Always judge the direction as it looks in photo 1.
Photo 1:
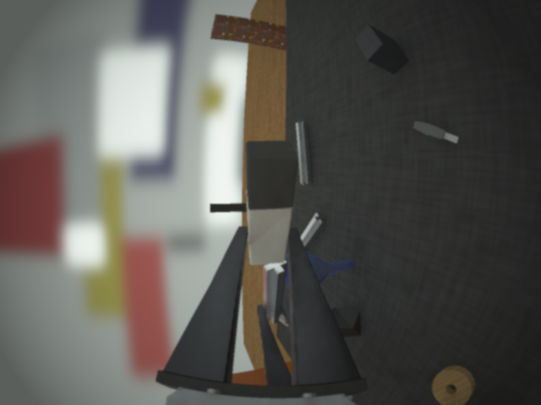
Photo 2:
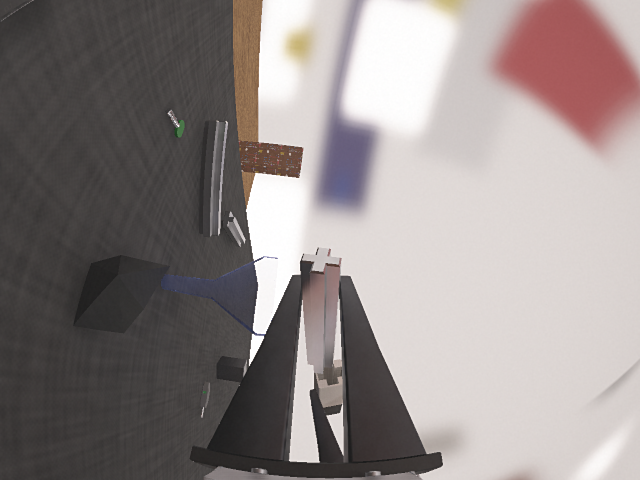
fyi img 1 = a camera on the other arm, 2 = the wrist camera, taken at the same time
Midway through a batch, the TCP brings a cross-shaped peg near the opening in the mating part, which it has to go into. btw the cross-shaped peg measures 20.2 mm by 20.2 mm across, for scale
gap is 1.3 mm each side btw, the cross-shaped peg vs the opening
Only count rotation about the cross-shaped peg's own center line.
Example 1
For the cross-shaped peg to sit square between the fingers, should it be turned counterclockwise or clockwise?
clockwise

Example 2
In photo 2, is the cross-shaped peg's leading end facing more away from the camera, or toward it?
away
